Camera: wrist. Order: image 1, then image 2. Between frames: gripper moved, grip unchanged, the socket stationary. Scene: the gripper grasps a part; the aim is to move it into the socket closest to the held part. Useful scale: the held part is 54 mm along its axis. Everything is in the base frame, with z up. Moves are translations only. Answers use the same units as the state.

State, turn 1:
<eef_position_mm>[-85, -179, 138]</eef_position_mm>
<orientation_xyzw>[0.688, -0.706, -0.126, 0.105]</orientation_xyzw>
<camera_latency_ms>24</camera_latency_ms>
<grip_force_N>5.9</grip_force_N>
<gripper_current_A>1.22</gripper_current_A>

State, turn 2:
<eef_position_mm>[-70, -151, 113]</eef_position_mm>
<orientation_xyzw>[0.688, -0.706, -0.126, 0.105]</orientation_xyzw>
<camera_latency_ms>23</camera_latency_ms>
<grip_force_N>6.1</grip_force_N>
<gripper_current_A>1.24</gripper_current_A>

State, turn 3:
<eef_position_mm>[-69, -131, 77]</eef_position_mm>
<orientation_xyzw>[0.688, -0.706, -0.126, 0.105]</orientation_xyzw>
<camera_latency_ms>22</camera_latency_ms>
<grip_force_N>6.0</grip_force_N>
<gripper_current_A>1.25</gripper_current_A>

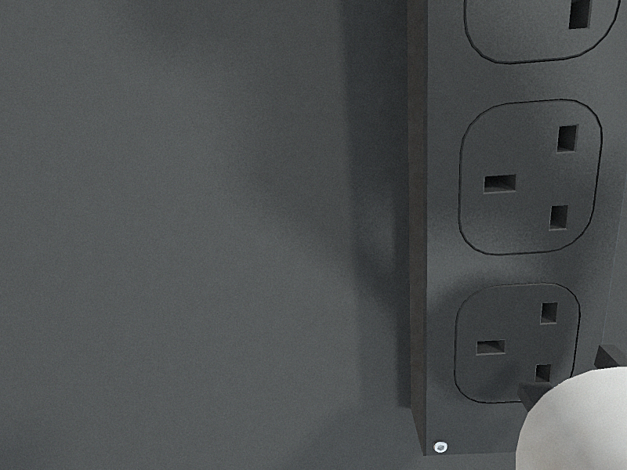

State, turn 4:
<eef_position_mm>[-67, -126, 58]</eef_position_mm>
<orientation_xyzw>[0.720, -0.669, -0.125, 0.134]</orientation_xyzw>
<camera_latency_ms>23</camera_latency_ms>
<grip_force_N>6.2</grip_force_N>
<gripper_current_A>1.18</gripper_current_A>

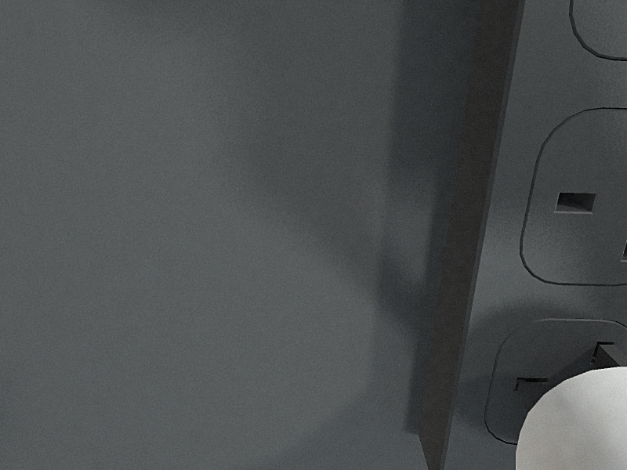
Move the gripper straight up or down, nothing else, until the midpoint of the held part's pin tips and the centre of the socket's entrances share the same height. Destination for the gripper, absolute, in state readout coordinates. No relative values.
[-67, -126, 58]

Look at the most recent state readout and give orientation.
[0.720, -0.669, -0.125, 0.134]

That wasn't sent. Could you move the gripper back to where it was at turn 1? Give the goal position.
[-85, -179, 138]

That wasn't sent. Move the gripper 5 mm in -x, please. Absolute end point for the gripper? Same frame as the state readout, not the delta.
[-72, -126, 58]
